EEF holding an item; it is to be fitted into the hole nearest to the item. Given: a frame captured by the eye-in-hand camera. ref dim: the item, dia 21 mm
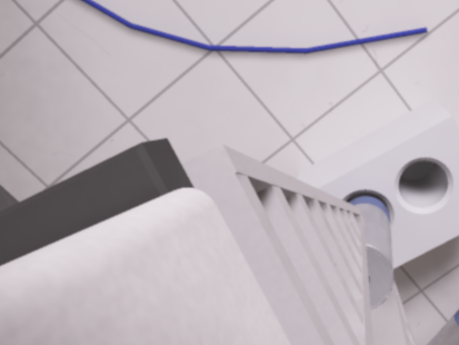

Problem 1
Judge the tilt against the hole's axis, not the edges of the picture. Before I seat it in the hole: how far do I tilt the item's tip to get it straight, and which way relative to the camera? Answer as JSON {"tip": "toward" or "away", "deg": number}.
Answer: {"tip": "toward", "deg": 10}

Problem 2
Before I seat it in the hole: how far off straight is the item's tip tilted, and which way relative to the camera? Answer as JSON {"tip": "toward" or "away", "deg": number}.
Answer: {"tip": "away", "deg": 10}

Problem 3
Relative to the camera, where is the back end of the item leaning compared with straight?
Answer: Toward the camera
